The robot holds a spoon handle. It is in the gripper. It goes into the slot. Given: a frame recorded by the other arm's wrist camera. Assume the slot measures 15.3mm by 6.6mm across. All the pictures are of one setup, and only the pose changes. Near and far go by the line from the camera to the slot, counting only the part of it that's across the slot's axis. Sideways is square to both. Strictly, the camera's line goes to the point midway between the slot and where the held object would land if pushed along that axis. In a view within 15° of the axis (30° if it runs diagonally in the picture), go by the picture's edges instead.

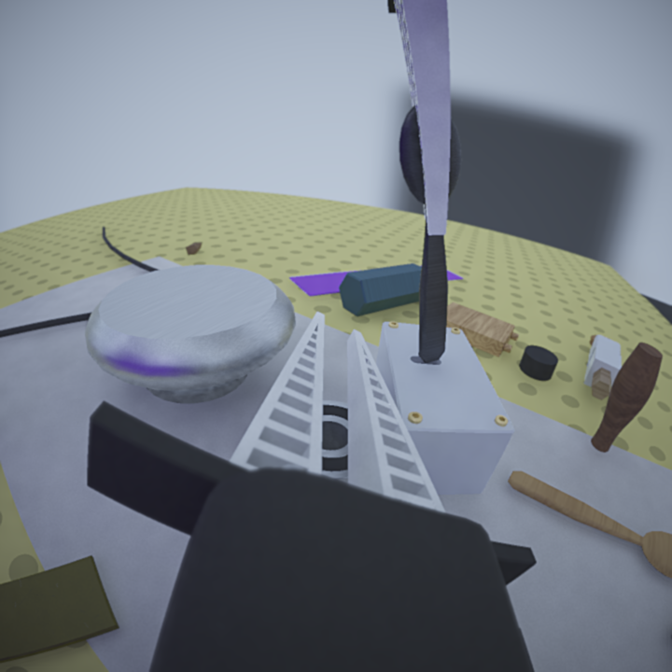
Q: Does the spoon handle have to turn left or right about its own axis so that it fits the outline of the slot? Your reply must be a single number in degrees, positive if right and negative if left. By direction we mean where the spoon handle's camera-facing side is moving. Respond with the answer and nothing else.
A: -19
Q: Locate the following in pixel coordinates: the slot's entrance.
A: (426, 360)

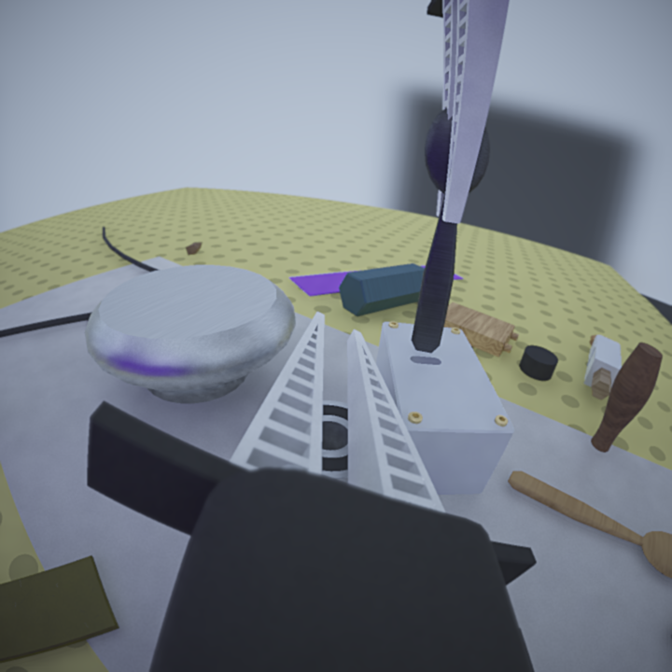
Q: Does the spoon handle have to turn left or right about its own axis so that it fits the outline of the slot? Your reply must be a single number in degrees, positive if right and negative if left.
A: 12
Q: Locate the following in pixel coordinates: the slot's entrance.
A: (426, 360)

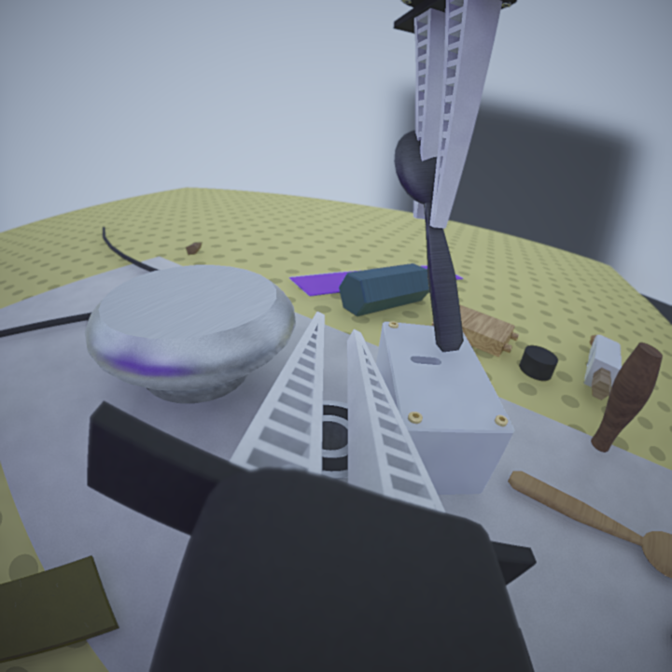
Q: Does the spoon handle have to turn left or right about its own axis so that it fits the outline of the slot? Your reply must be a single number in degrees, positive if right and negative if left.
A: 0
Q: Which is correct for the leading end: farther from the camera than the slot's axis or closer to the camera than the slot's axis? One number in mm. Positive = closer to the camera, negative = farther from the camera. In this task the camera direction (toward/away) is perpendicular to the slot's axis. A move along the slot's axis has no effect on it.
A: -4.2
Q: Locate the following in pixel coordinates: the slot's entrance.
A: (426, 360)

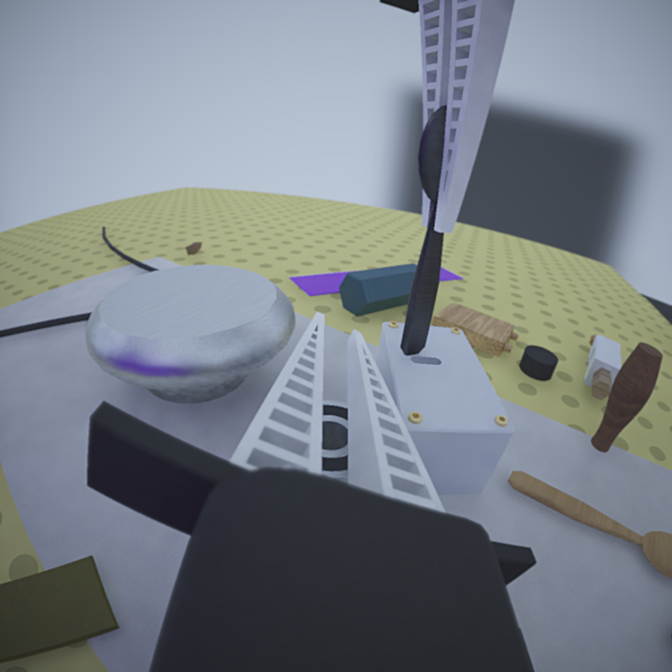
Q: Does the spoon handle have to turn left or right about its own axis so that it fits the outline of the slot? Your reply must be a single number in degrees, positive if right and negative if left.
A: -25
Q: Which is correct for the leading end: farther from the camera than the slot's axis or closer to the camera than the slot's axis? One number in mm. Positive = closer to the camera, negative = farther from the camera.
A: -3.0
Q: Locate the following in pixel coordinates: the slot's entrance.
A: (426, 360)

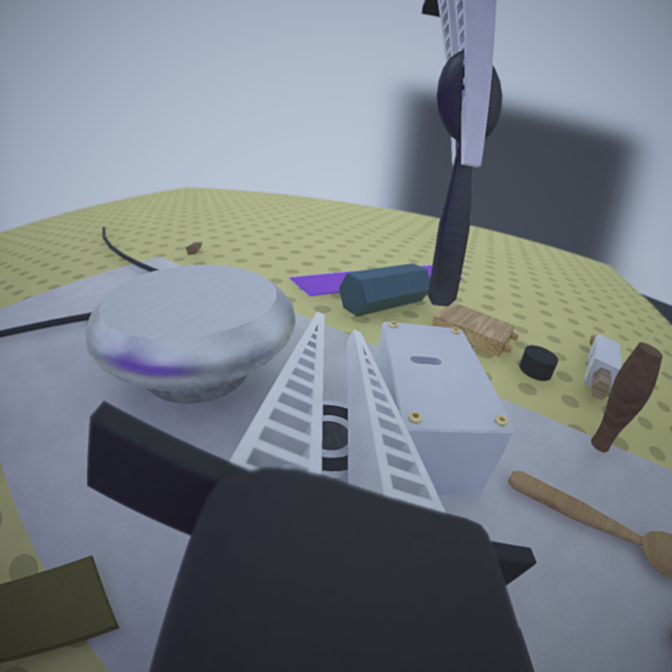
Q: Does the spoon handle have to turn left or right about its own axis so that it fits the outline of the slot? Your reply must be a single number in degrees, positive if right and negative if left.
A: 0
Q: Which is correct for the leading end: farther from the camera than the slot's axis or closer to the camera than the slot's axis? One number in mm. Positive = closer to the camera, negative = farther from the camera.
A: -4.3
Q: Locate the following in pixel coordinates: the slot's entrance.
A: (426, 360)
